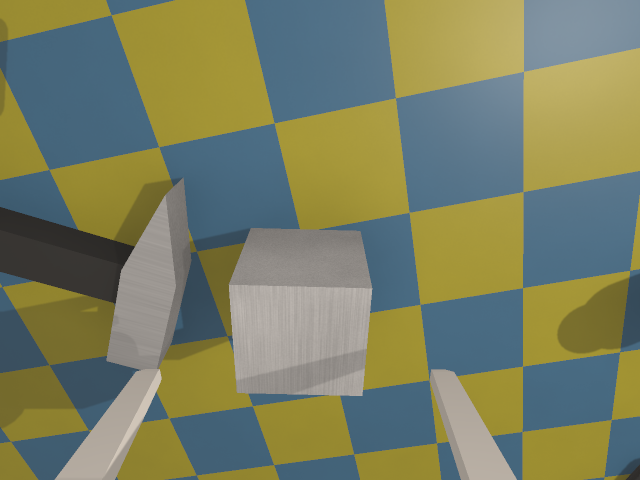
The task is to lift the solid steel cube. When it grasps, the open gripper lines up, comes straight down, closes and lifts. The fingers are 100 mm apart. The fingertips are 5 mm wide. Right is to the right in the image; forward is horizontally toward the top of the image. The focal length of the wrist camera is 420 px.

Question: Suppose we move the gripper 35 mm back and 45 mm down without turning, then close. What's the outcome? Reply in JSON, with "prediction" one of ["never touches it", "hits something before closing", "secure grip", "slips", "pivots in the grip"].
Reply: {"prediction": "never touches it"}

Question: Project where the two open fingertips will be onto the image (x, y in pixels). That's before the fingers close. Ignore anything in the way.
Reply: [202, 364] and [401, 365]

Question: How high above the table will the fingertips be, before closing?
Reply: 30 mm
